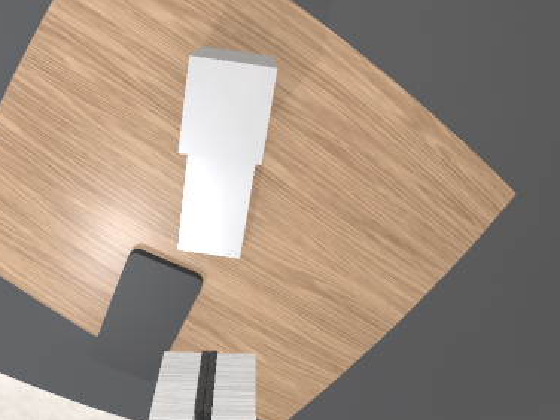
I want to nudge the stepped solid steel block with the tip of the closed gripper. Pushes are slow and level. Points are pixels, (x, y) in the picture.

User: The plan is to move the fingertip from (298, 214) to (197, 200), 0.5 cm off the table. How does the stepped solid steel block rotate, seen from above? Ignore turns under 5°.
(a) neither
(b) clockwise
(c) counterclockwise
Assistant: b
